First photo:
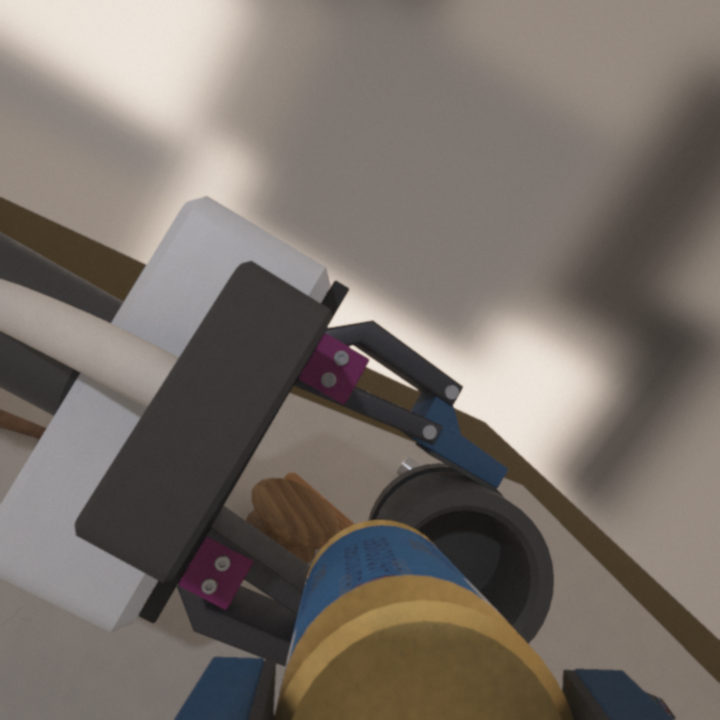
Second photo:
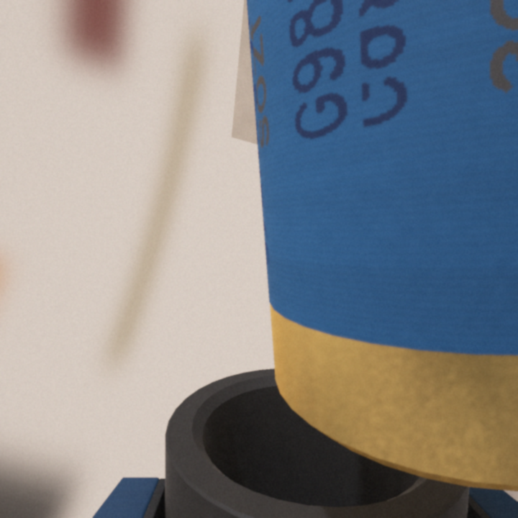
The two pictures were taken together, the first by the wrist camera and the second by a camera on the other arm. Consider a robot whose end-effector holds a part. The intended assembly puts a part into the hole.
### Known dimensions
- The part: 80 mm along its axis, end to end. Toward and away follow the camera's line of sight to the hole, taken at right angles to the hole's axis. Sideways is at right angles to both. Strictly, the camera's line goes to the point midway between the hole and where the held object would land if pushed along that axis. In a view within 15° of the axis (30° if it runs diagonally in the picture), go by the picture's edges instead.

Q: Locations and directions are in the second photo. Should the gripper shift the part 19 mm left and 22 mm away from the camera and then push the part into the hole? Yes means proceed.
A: No. Swing the part's tail end 4.7 deg right and 4.1 deg away from the camera, pivoting on its leading end. Then make that move, and slide it straight in.
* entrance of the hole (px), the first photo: (466, 580)
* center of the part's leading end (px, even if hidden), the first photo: (379, 596)
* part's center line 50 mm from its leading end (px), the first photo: (400, 675)
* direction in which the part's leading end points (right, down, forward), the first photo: [-0.04, 0.16, 0.99]
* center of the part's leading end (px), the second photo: (439, 380)
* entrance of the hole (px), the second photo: (310, 420)
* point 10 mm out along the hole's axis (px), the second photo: (311, 372)
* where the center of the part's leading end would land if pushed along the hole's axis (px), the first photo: (375, 571)
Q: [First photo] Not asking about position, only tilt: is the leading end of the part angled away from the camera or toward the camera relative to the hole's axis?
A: away
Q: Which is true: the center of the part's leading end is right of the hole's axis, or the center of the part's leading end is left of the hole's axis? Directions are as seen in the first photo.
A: left
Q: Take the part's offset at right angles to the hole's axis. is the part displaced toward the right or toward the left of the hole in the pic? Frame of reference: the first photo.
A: toward the left
